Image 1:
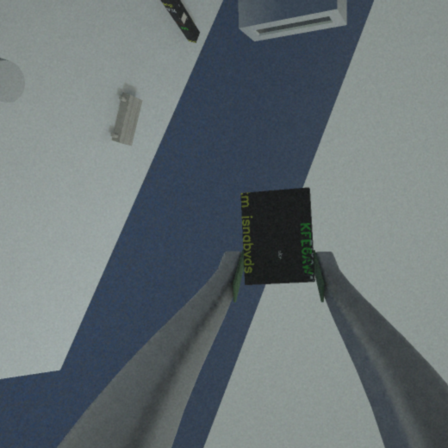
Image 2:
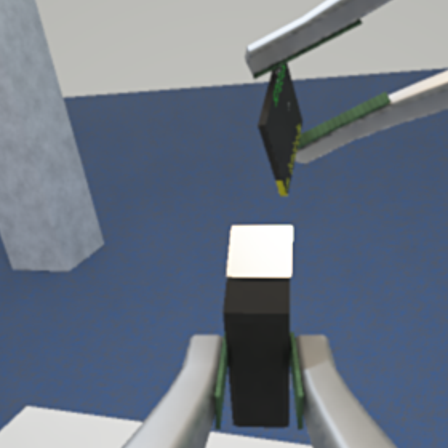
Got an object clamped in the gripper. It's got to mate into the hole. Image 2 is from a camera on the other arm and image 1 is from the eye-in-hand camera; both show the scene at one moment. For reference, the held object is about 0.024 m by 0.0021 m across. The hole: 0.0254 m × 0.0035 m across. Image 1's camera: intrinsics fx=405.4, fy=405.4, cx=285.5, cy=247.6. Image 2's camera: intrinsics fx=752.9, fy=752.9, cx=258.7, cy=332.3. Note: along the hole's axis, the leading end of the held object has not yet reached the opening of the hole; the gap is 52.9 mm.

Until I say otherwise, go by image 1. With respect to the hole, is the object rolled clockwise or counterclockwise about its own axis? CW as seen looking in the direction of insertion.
clockwise
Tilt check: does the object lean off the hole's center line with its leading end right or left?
left
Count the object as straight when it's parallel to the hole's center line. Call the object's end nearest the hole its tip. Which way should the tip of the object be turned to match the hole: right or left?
Right
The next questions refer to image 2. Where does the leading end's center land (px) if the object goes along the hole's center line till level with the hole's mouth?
[265, 309]
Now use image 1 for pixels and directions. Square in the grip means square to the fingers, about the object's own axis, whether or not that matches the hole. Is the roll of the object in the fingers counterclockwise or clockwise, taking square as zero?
counterclockwise
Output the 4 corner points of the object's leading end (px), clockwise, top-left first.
[240, 192], [309, 187], [310, 188], [242, 193]
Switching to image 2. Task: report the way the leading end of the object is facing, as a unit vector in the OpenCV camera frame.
[-0.16, 0.80, -0.58]
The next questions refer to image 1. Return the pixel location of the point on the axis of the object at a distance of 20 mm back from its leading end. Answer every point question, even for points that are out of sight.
[278, 248]
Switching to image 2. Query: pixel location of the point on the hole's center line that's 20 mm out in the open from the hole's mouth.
[267, 225]
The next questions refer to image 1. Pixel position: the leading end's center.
[275, 190]
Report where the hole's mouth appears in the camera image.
[292, 26]
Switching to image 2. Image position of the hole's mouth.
[263, 288]
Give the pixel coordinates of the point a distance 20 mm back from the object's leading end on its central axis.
[284, 114]
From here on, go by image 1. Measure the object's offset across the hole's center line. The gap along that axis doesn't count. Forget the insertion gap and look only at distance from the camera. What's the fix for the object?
Move it toward the camera.
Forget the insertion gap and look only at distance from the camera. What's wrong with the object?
Too far from the camera.
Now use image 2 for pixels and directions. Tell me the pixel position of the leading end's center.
[273, 162]
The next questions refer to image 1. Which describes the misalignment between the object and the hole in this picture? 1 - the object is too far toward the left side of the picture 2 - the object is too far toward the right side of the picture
1
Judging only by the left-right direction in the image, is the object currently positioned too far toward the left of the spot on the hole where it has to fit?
Yes
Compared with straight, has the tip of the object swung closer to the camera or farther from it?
farther
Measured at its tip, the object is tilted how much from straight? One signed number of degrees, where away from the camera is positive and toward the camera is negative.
+9°
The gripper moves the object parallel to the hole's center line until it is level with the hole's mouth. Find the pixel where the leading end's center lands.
[274, 29]
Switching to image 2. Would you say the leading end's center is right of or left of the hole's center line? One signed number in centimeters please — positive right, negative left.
0.05
